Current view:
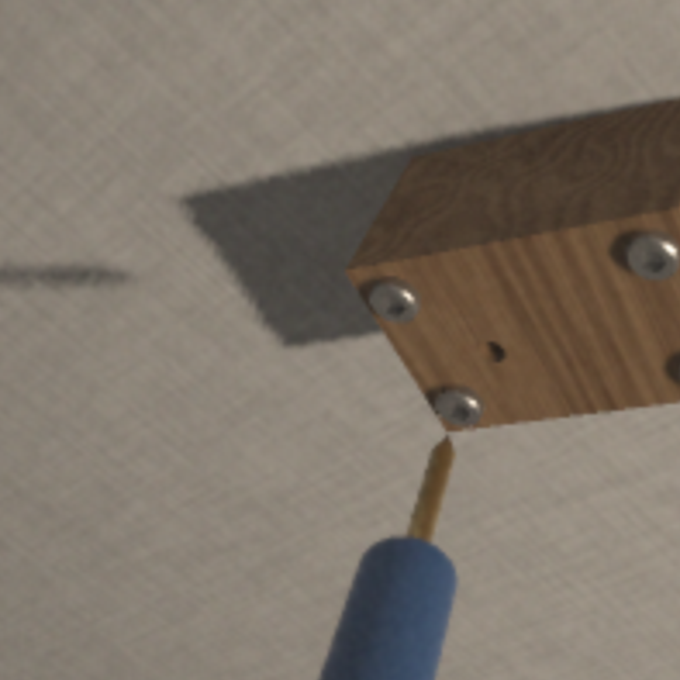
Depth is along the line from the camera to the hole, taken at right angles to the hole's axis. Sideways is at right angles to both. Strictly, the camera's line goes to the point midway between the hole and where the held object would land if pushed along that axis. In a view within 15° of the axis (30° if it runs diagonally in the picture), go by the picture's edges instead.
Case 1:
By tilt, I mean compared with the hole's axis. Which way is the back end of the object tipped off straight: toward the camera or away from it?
The back end is tipped toward the camera.

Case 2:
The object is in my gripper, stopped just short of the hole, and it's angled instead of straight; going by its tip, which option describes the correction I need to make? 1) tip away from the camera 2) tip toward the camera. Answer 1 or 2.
2

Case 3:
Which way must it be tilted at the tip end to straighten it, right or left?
right

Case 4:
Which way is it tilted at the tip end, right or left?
left

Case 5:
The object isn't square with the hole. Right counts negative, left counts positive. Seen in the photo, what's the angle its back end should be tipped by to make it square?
4°

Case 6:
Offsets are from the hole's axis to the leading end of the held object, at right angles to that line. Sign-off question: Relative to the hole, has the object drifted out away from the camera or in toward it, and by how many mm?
In toward the camera, 4.9 mm

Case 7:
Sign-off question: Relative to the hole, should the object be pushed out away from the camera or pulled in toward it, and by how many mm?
Out away from the camera, 4.9 mm
